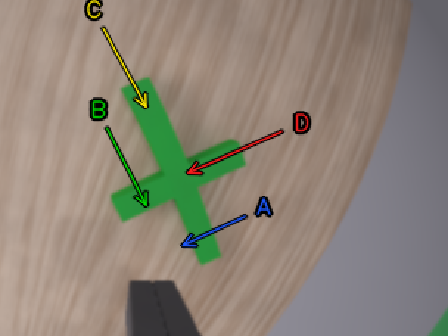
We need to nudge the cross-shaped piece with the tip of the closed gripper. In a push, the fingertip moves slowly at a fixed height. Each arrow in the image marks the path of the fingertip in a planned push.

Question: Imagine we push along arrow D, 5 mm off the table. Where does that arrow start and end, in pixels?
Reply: From (281, 131) to (188, 172)

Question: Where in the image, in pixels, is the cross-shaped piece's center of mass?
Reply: (179, 178)

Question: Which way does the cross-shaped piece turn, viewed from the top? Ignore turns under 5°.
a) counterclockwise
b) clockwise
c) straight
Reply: c
